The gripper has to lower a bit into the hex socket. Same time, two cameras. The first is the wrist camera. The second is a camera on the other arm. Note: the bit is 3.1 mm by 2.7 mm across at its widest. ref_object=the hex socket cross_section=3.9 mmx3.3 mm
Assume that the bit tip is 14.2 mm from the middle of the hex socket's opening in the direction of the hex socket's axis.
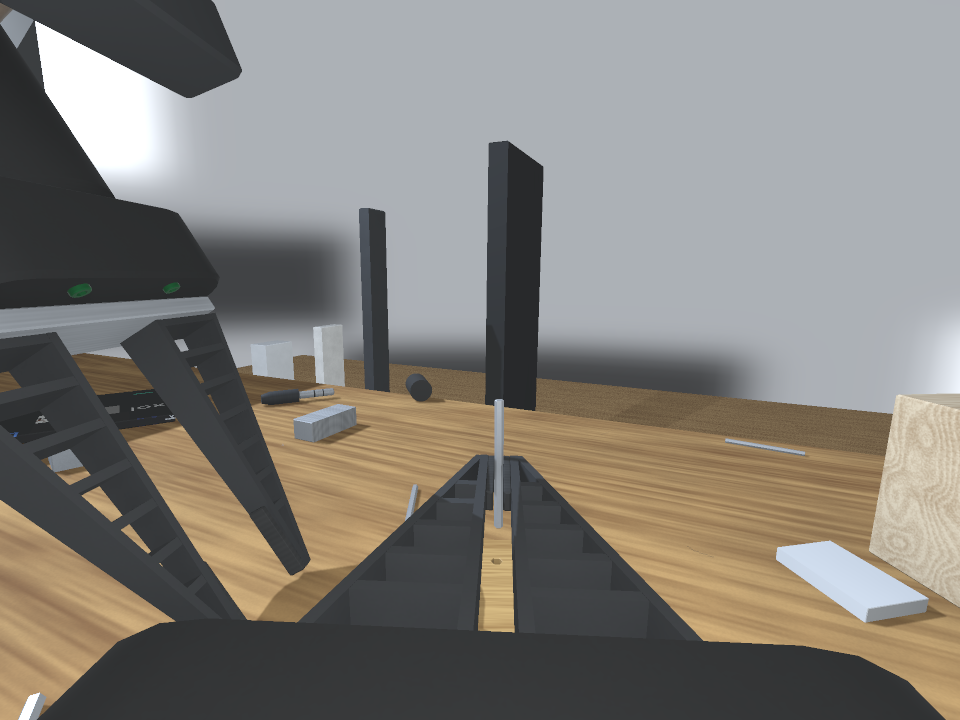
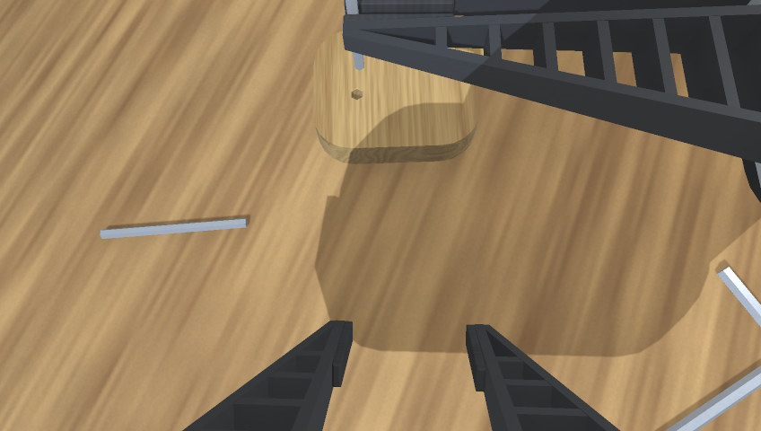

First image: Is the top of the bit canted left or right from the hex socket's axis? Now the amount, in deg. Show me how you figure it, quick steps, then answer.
Tip at (498, 526)
30 mm back along its center line: (499, 442)
If it were straight, that would be at (500, 442)
The difference has a component of 1.1 px left
At about 3.05 px/mm, that's 1.1 / 3.05 = 0.4 mm
Its top leans asin(0.4 / 30) = 1° that way, so its tip points right
Final answer: 1° left
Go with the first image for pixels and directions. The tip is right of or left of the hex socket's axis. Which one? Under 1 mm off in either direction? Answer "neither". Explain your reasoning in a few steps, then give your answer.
Tip at (498, 526), hex socket at (496, 561)
Gap along the axis ≈ 14.2 mm
Pushed straight in, it lands at (497, 564)
Its miss has a component of 1.0 px right
Scale that way ≈ 2.89 px/mm
Offset = 1.0 / 2.89 = 0.3 mm
Final answer: neither
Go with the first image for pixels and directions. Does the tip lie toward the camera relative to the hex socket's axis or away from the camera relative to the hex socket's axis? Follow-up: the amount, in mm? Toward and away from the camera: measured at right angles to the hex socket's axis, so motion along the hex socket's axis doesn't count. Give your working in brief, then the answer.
The first image: tip at (498, 526), hex socket at (496, 561)
The second image: tip at (359, 66), hex socket at (356, 93)
Let g be the gap along the axis, d the offset away from the first image's camera, and s the offset to the right in the first image
s ≈ 0.3 mm
In the first image it looks 10.8 mm out along the axis: 0.84 g + 0.55 d = 10.8
In the second image it looks 1.9 mm across the axis (right is positive): -0.99 d + 0.16 s = 1.9
Solving: g = 14.1 mm, d = -1.9 mm
Final answer: 1.9 mm toward
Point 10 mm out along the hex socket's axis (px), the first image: (497, 534)
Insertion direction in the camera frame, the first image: [-0.01, 0.98, 0.18]
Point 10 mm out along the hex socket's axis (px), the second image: (354, 75)
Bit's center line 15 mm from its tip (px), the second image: (355, 33)
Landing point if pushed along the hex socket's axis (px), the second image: (362, 92)
